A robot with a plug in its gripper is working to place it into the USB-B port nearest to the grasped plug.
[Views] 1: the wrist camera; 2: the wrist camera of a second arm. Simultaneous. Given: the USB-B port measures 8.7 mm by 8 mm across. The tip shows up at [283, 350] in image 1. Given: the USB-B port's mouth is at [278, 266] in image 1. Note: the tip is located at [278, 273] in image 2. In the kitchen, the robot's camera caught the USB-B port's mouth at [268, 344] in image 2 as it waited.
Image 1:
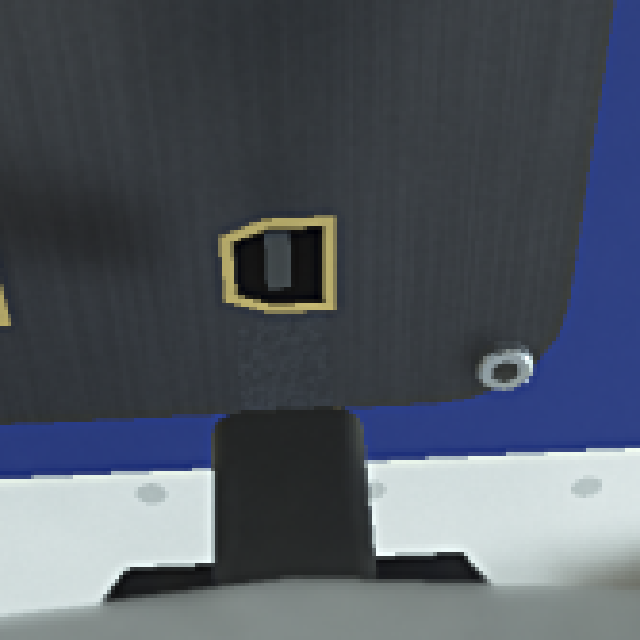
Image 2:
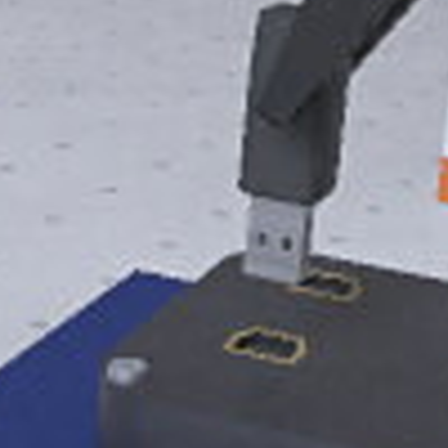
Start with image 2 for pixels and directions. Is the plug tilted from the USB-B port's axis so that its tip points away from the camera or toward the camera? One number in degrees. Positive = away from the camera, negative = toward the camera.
0

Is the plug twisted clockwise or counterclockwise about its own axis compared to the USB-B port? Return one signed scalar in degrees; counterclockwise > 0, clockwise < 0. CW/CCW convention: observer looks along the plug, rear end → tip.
0

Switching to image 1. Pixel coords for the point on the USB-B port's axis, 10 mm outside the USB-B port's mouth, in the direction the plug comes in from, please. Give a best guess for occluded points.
[282, 346]

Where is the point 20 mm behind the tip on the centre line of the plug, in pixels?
[292, 536]

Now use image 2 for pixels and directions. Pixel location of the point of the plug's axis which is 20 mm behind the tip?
[293, 134]

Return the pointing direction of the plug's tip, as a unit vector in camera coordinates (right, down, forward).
[-0.09, 0.96, 0.28]

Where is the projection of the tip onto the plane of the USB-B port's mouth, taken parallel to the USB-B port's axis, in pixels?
[270, 345]

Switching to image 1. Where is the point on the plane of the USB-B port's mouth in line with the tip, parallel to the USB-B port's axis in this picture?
[278, 264]
